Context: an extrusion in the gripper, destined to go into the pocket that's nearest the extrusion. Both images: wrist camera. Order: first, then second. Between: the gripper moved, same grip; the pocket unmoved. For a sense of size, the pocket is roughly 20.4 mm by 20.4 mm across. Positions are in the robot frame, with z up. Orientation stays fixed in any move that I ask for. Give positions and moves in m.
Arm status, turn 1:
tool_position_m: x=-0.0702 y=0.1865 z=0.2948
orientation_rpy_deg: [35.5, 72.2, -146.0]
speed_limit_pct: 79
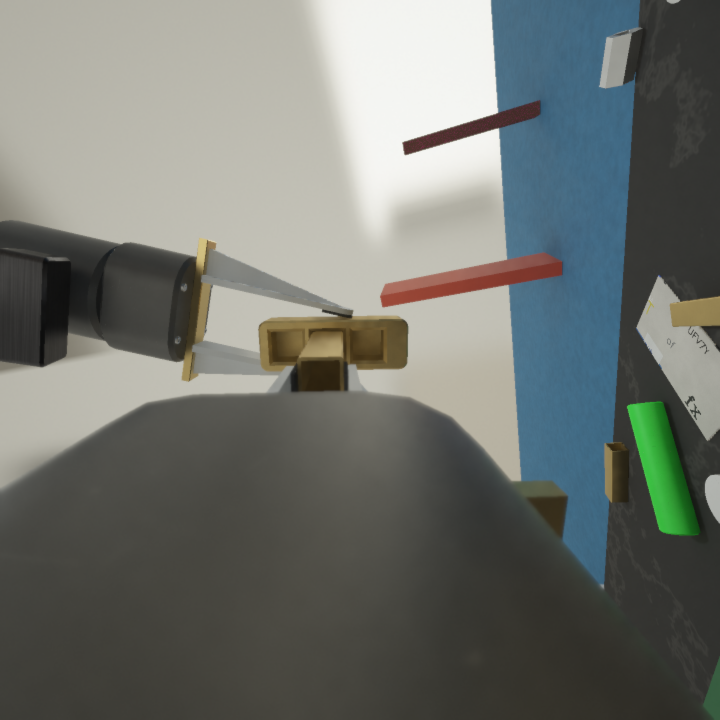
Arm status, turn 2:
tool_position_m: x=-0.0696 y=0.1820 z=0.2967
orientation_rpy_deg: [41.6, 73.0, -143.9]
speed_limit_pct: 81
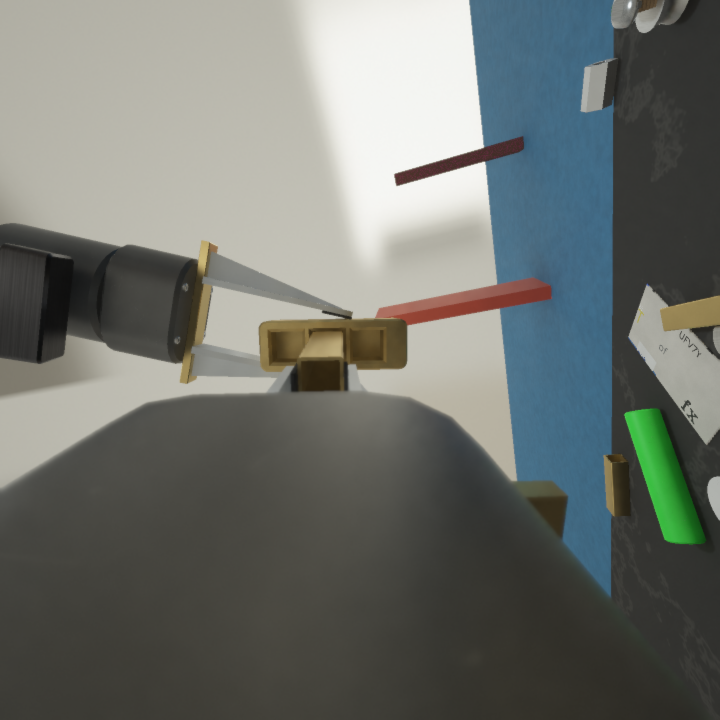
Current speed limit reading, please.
81%
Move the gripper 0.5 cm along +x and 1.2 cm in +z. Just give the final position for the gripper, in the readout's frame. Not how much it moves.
x=-0.0646 y=0.1820 z=0.3087
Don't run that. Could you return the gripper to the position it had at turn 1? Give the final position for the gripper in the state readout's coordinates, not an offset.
x=-0.0702 y=0.1865 z=0.2948
